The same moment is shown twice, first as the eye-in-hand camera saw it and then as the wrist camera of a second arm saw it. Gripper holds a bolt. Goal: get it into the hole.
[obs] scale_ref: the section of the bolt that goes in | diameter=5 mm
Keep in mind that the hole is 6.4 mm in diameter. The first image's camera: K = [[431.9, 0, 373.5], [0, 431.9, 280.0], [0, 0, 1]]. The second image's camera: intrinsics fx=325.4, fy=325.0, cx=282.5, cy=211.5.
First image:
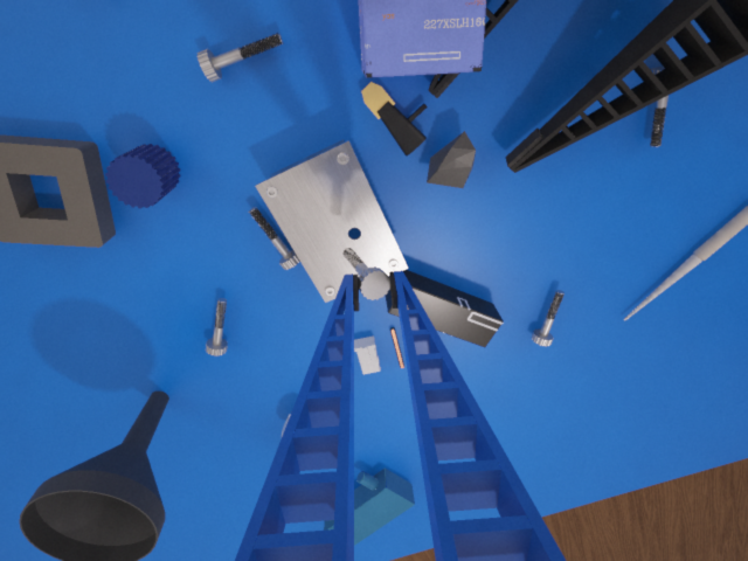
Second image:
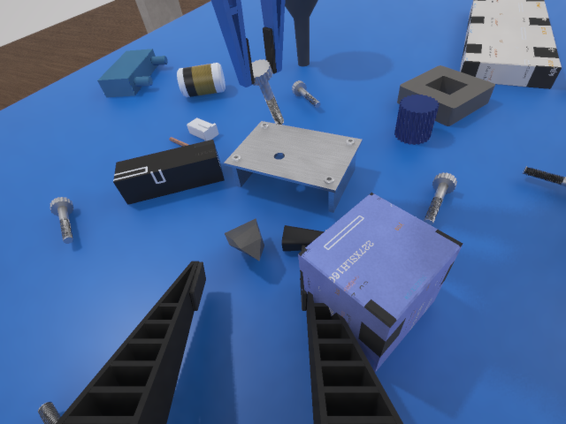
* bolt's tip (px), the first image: [347, 252]
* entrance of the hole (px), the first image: [354, 233]
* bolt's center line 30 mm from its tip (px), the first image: [371, 280]
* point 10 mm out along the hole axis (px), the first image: [355, 242]
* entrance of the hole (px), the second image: [279, 156]
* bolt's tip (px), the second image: [279, 122]
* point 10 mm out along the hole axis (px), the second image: [277, 141]
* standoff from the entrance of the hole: 21 mm
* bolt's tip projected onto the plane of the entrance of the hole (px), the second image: [283, 153]
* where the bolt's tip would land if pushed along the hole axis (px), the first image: [347, 234]
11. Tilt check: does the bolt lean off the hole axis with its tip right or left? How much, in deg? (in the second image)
right, 12 degrees
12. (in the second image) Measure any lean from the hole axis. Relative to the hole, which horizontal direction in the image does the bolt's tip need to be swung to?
Left
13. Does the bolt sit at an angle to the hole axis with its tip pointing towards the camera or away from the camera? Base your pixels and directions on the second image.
away
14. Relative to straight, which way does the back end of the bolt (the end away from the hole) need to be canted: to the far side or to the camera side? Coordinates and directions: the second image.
Far side
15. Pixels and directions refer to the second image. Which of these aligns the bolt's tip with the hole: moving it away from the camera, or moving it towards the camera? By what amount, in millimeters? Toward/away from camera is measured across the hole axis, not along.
towards, 2 mm
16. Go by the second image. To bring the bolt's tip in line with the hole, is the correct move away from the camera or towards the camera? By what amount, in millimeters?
towards, 2 mm
